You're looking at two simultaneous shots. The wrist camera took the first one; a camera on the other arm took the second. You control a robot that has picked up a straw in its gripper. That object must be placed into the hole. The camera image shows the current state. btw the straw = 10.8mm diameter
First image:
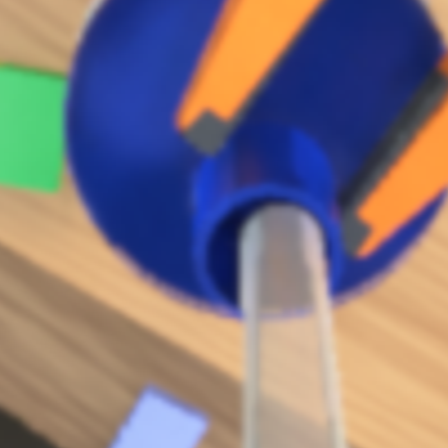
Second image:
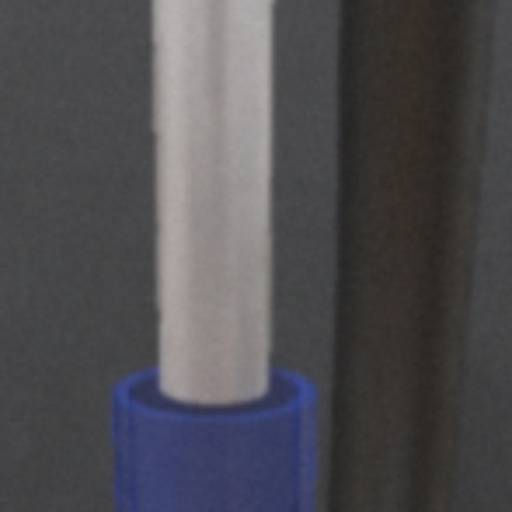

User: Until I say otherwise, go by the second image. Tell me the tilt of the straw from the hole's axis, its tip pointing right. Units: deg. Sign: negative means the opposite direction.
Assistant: 0

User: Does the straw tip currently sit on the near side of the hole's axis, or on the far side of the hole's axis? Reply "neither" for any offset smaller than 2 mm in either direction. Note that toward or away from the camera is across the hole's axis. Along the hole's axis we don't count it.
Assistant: near side

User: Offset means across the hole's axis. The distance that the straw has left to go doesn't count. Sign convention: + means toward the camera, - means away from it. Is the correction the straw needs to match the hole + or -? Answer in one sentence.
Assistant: The correction is -.

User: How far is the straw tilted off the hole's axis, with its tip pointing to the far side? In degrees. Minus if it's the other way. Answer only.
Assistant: 0

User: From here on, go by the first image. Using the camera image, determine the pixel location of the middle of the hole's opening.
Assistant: [268, 256]

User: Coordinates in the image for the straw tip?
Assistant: [281, 243]

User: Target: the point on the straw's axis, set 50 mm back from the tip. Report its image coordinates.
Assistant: [291, 390]

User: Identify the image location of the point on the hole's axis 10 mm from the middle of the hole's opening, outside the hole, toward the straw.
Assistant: [269, 282]

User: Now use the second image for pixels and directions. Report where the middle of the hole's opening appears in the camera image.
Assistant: [214, 390]

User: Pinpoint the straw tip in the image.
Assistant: [214, 387]

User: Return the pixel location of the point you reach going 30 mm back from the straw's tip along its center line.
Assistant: [213, 75]

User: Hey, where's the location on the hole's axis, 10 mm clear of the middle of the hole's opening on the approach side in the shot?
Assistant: [213, 293]

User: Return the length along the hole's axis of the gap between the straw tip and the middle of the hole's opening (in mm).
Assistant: 1 mm

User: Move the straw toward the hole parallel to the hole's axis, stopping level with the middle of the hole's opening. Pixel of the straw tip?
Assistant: [214, 398]

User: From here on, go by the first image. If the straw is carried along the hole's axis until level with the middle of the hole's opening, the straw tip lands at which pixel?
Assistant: [281, 240]
